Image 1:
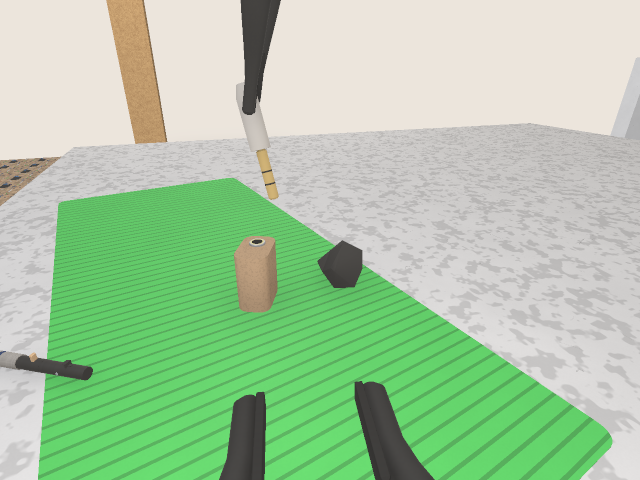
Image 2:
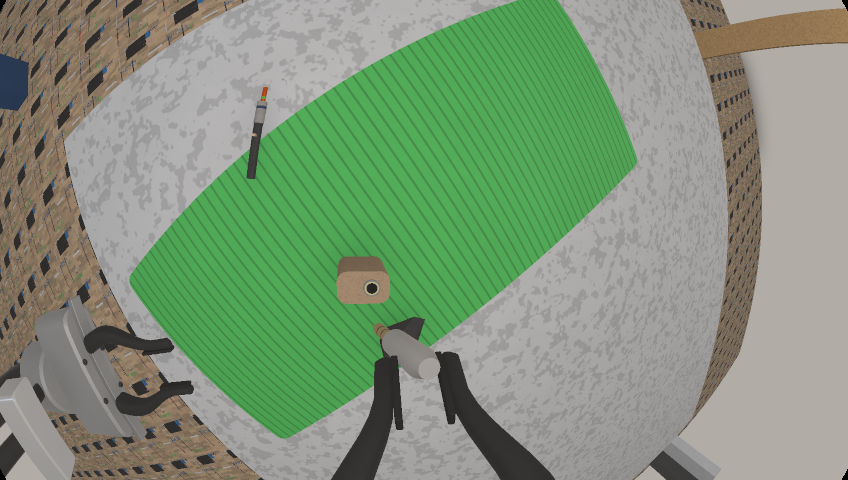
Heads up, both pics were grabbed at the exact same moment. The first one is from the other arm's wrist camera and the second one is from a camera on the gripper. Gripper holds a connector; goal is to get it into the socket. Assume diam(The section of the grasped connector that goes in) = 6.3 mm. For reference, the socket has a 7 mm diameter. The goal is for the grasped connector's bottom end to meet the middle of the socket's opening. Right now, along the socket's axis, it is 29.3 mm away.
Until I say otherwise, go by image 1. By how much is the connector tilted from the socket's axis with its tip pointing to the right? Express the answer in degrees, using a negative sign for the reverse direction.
12.1

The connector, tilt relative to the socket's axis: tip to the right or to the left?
Right

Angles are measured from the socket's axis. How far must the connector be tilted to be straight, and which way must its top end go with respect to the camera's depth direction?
12.0 degrees, top end toward the camera

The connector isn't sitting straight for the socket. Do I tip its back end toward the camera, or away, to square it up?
Toward

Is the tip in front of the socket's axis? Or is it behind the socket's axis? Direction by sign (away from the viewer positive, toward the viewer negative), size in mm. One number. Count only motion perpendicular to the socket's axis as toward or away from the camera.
-3

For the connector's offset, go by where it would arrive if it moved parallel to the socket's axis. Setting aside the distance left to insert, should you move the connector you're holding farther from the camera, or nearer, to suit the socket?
Farther

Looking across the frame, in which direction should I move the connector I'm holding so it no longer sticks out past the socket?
To the left.

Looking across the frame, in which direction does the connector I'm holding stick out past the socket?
To the right.
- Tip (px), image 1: (274, 198)
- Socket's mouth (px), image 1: (257, 241)
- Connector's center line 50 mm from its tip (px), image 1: (251, 114)
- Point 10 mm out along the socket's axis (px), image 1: (256, 227)
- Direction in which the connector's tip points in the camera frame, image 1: [0.23, 0.94, 0.25]
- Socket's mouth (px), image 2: (371, 288)
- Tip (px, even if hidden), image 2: (378, 328)
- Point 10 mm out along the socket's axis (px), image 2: (373, 294)
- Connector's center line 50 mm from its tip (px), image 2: (411, 354)
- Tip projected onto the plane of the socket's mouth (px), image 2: (373, 307)
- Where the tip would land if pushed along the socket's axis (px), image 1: (276, 242)

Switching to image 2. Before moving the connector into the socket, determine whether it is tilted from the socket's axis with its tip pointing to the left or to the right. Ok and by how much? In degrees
Left, 11.3°

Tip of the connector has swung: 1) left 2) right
1
